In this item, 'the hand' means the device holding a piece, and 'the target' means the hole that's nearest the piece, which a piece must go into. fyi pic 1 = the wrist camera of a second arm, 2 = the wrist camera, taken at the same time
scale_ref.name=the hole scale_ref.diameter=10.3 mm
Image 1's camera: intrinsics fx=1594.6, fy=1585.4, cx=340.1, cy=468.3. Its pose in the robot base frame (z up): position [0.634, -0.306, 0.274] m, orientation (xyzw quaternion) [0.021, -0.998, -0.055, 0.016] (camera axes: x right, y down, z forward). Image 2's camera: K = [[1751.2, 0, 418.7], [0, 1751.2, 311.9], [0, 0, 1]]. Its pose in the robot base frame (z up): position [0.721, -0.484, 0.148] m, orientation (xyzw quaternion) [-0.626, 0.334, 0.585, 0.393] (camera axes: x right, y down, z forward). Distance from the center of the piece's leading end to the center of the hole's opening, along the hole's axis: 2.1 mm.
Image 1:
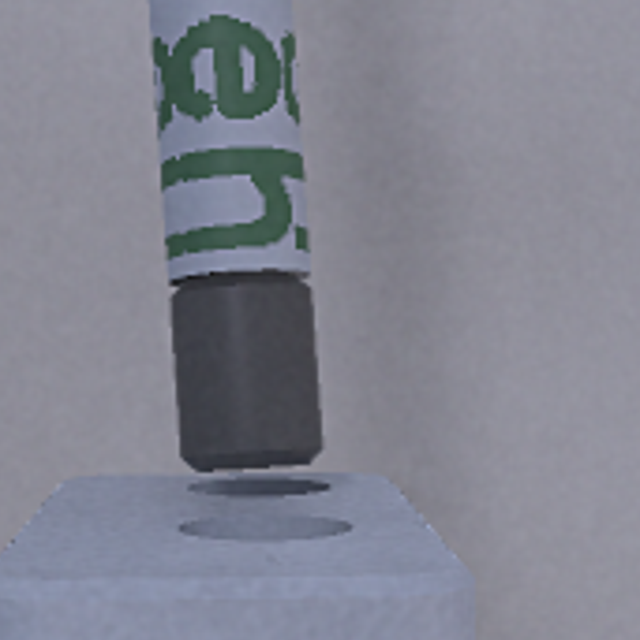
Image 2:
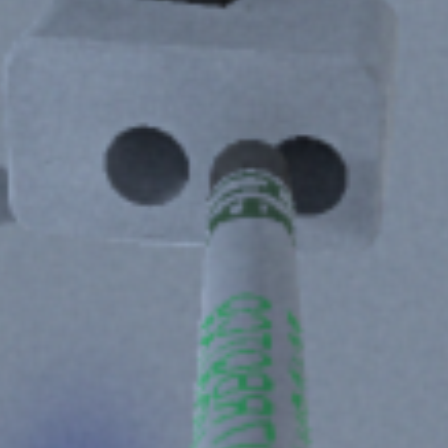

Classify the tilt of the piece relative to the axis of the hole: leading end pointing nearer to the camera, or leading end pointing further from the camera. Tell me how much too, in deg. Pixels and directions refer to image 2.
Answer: 5° further
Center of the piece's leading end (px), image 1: (253, 468)
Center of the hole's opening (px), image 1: (259, 487)
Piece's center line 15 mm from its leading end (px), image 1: (237, 244)
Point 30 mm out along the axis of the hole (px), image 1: (256, 54)
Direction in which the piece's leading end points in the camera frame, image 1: [0.07, 1.00, -0.01]
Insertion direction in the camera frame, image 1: [0.00, 0.99, 0.11]
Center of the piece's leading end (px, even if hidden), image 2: (250, 175)
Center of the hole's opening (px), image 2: (305, 176)
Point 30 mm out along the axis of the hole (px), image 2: (276, 279)
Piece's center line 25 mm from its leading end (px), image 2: (250, 247)
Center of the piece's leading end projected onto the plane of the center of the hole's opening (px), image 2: (252, 169)
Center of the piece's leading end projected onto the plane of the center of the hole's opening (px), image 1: (253, 498)
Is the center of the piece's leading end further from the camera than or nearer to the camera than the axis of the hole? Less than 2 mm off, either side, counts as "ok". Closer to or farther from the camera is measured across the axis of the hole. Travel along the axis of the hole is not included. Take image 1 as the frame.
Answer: Nearer
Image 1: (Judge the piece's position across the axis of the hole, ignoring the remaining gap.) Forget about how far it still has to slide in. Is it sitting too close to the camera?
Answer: Yes
